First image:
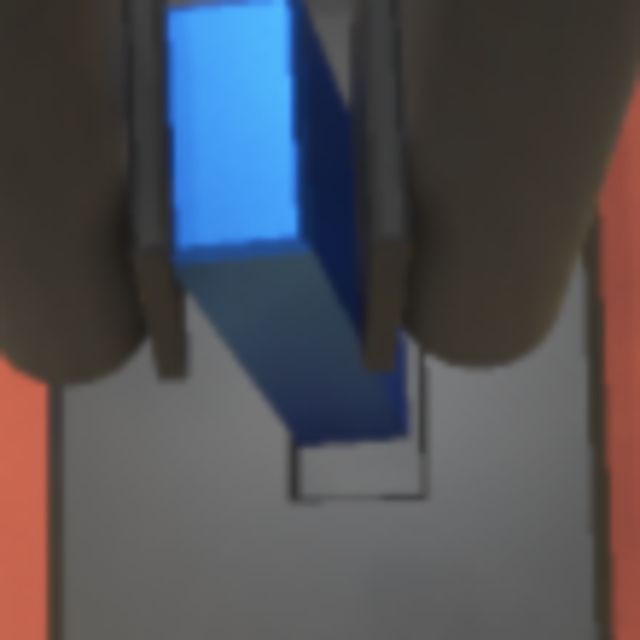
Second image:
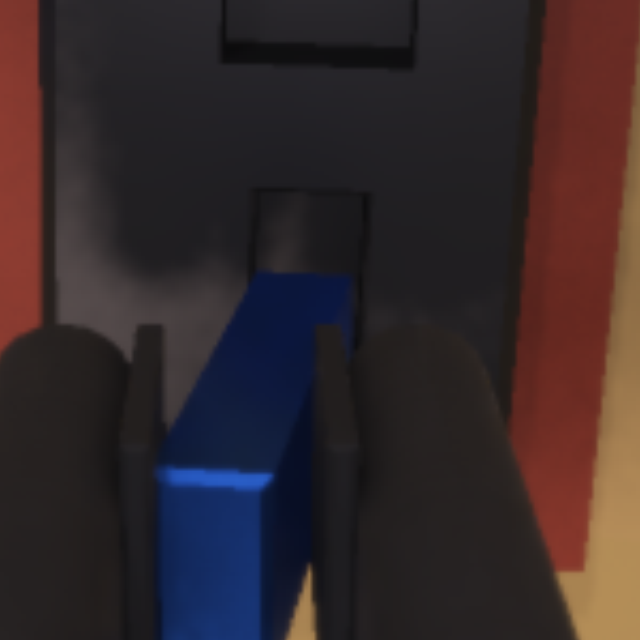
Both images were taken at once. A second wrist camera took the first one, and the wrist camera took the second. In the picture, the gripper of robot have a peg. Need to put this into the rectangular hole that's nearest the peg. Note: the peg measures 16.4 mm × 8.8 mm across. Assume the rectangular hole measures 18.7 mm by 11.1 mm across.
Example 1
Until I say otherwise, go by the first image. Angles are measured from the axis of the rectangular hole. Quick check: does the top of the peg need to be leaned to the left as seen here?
No.
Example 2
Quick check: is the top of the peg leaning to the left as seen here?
Yes.
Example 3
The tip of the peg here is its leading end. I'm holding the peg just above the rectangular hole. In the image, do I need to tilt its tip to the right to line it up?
No
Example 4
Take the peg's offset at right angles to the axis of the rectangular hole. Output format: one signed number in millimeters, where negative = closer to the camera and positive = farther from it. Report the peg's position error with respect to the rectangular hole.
-1.4
